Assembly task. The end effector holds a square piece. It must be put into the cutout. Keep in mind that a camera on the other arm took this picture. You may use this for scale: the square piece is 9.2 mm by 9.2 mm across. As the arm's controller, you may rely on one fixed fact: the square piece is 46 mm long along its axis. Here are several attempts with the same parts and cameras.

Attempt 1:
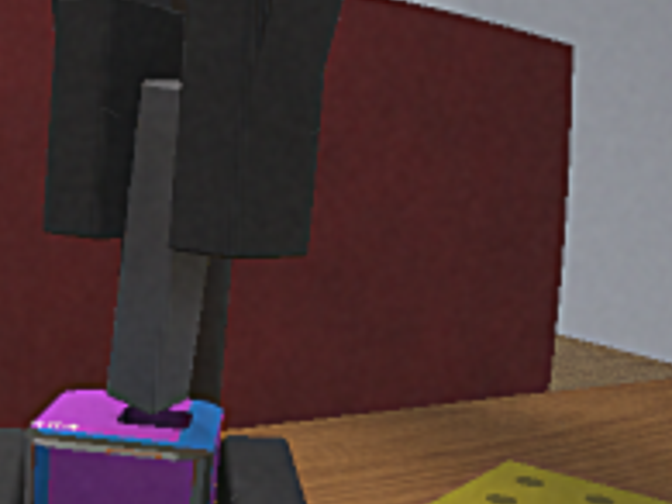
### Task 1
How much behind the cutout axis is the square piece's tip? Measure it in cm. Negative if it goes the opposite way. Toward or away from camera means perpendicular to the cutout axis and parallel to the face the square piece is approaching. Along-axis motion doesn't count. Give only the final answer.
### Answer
+0.19
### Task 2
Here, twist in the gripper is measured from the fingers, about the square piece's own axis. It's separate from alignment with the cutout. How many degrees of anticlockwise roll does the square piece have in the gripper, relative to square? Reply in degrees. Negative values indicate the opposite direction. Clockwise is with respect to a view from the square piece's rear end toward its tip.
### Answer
+1
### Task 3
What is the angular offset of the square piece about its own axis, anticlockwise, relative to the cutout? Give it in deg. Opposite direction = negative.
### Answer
-29
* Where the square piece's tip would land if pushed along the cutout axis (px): [145, 413]

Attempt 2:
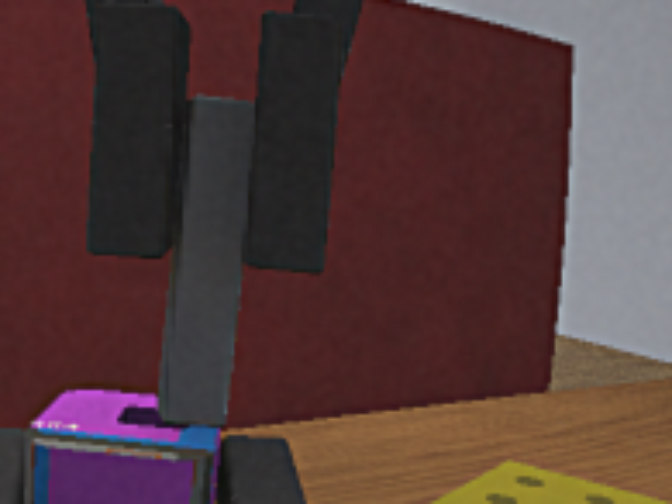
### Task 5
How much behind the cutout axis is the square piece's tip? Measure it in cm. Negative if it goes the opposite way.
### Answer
-0.04
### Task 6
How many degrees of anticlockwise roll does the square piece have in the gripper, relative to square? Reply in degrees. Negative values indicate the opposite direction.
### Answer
+13
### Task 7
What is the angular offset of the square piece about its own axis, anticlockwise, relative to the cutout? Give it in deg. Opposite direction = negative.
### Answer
+13
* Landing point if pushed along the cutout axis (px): [189, 420]

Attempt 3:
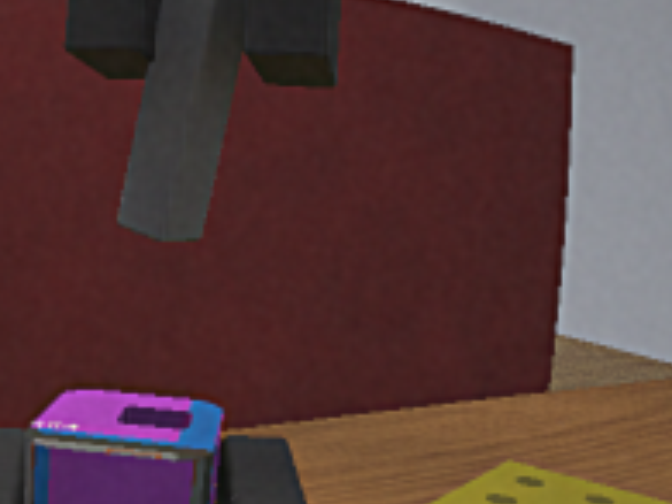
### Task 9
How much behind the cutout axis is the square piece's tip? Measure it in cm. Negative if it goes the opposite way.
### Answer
+0.03
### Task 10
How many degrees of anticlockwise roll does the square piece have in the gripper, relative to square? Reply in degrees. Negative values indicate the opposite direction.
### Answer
-27
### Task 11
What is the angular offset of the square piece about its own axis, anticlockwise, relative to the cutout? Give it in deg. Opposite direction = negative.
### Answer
-34
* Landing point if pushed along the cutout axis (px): [146, 416]

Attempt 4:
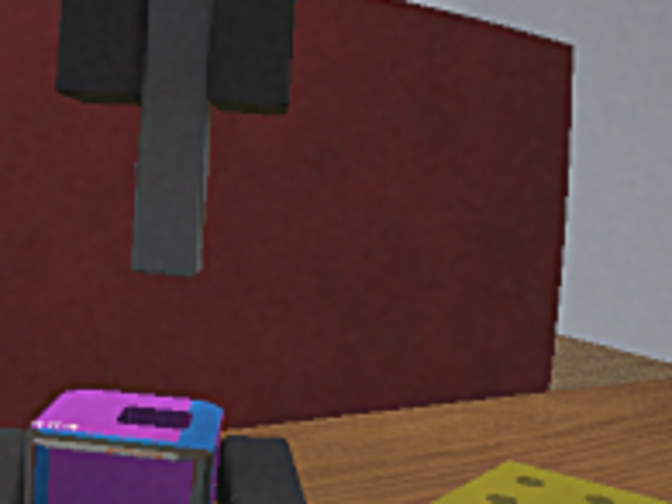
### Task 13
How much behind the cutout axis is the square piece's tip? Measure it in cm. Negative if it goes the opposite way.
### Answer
0.00
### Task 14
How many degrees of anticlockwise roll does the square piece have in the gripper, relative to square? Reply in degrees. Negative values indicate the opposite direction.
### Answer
0
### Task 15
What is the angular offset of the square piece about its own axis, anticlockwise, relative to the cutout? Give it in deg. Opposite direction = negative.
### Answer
0
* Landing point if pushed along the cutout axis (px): [155, 417]
